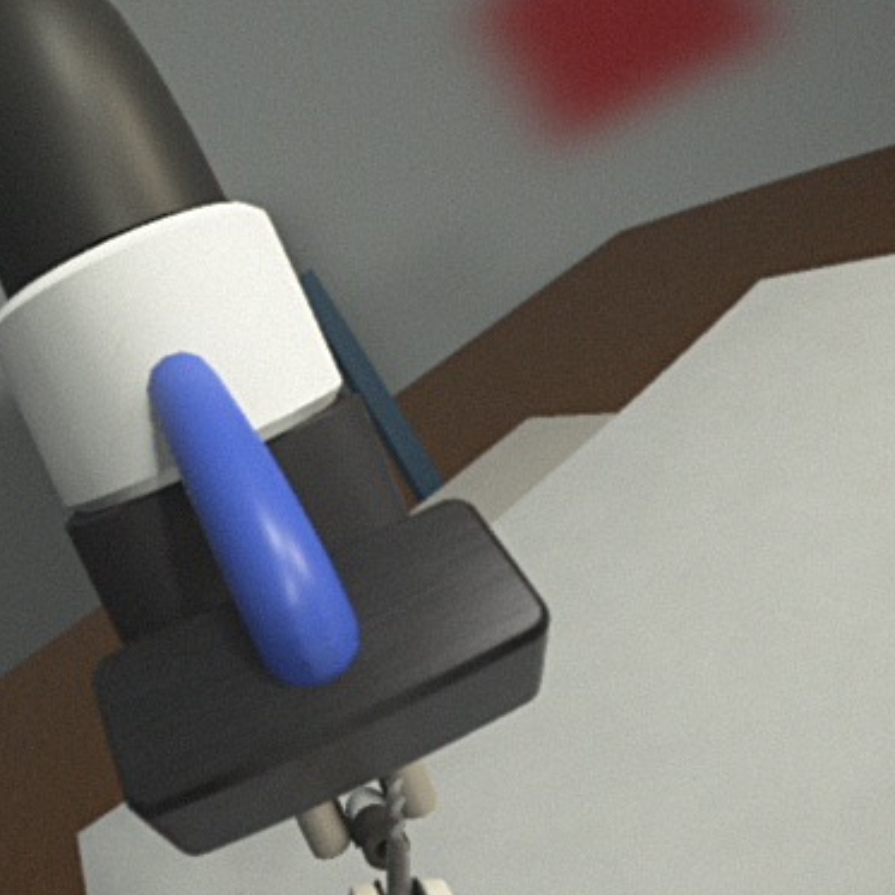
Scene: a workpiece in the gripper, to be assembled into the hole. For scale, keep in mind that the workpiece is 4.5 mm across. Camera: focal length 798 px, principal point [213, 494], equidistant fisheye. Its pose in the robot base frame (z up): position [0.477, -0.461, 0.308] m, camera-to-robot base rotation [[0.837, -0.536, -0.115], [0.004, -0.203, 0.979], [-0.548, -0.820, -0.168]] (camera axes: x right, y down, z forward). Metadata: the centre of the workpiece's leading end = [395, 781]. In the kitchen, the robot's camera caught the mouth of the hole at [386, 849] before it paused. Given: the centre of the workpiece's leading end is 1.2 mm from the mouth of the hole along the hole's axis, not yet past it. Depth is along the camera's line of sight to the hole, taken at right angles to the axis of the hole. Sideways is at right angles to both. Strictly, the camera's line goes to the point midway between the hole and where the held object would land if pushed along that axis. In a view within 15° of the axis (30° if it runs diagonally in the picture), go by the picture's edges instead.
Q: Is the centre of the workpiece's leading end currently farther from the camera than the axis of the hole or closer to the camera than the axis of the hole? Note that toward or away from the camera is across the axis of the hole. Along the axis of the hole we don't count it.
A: closer
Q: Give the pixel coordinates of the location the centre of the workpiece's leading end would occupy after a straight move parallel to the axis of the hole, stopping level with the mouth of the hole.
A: [393, 779]
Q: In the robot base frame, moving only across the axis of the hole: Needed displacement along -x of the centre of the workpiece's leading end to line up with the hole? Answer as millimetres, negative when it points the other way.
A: 11
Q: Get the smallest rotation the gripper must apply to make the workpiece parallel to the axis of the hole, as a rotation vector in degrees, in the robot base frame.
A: [4, 2, 11]
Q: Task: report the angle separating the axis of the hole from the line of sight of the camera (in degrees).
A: 28.5 degrees
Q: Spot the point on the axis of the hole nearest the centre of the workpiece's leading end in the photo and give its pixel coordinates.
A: [387, 851]
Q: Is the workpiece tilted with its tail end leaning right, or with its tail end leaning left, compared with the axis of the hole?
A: left
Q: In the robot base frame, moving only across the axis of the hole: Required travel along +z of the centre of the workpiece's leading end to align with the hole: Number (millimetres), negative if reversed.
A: -15
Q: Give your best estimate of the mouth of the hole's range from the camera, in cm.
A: 20.2 cm
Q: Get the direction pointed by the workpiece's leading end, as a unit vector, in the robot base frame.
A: [0.07, 0.97, -0.24]
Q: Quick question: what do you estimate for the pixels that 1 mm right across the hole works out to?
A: 4.1
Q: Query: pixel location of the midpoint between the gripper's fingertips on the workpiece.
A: [394, 891]
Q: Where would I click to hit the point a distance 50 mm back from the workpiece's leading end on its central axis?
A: [398, 886]
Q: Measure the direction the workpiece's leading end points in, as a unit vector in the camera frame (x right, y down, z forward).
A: [0.20, -0.04, 0.98]
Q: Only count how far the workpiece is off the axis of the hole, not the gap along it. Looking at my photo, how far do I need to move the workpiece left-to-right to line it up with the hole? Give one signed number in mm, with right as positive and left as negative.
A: -10 mm
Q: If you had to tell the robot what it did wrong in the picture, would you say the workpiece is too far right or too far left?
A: I'd say it's too far right.
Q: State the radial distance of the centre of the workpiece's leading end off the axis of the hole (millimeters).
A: 19 mm
